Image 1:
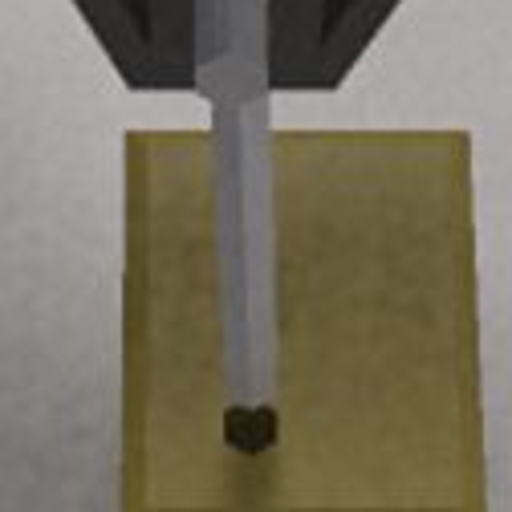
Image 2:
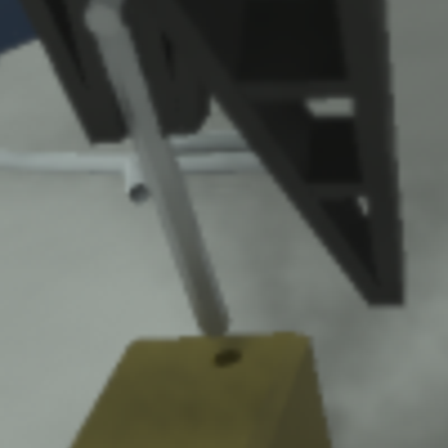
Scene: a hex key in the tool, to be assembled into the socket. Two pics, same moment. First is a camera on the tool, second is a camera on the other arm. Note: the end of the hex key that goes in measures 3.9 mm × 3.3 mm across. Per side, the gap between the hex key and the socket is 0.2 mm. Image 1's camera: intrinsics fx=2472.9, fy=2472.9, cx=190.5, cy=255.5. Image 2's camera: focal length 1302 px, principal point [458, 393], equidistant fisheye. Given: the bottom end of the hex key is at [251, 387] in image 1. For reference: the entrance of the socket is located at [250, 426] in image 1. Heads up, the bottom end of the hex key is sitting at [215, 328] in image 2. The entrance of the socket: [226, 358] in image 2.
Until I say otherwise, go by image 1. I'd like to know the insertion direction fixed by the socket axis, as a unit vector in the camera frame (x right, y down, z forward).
[0.00, 0.36, 0.93]

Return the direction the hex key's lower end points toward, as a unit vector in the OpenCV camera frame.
[0.04, 0.64, 0.77]

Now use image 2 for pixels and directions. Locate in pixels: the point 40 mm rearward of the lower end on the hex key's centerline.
[124, 59]

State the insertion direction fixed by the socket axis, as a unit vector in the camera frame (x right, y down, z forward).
[0.11, 0.83, 0.54]

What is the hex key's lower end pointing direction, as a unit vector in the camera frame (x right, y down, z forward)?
[0.09, 0.62, 0.78]

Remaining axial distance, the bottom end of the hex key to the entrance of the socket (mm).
4.9 mm

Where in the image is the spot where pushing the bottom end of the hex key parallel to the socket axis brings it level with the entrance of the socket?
[224, 363]

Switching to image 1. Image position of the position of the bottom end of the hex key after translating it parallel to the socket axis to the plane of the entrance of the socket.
[249, 410]

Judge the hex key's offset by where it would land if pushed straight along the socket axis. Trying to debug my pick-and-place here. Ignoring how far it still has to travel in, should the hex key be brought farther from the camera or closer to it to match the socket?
Closer

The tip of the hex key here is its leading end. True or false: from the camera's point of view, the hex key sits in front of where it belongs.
False

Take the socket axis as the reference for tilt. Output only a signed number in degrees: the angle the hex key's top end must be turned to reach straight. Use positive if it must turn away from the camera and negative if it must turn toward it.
-18

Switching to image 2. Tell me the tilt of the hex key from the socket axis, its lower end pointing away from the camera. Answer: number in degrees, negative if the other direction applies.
+18

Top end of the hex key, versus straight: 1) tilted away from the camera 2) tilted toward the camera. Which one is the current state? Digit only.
2
